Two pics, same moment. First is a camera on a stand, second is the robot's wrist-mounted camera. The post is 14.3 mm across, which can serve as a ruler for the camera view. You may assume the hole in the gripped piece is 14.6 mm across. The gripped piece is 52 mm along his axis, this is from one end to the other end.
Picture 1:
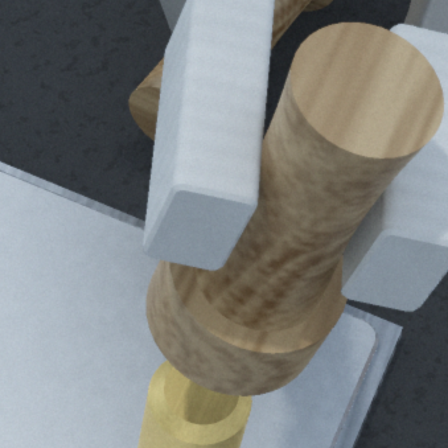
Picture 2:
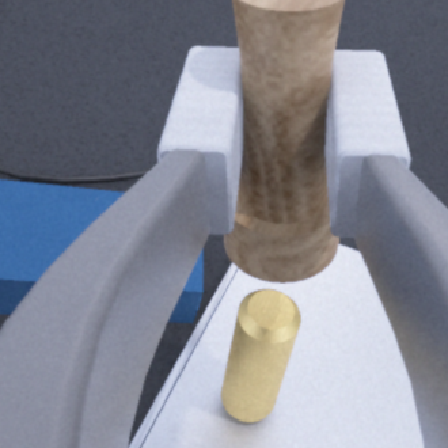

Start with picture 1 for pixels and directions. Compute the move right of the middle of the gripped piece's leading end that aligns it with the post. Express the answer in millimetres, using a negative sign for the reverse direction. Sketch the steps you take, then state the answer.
Leading end at (231, 316), post at (201, 390)
Gap along the axis ≈ 21.7 mm
Pushed straight on, it lands at (212, 392)
Its miss has a component of 11.3 px right
Scale that way ≈ 7.36 px/mm
Offset = 11.3 / 7.36 = 1.5 mm
So: -1.5
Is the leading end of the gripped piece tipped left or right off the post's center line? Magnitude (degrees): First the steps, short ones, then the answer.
Leading end at (231, 316)
50 mm back along its center line: (361, 99)
If it were straight, that would be at (289, 87)
The difference has a component of 73.6 px right
At about 9.57 px/mm, that's 73.6 / 9.57 = 7.7 mm
Its tail end leans asin(7.7 / 50) = 9° that way, so its leading end points left
So: left, 9°
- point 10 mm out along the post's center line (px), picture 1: (209, 356)
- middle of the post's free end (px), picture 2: (271, 309)
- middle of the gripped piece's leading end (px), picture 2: (281, 239)
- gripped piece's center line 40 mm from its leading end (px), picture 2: (286, 59)
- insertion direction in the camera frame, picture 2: [-0.18, 0.80, 0.58]
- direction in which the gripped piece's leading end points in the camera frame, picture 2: [-0.02, 0.81, 0.59]
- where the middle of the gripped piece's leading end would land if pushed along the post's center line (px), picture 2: (264, 307)
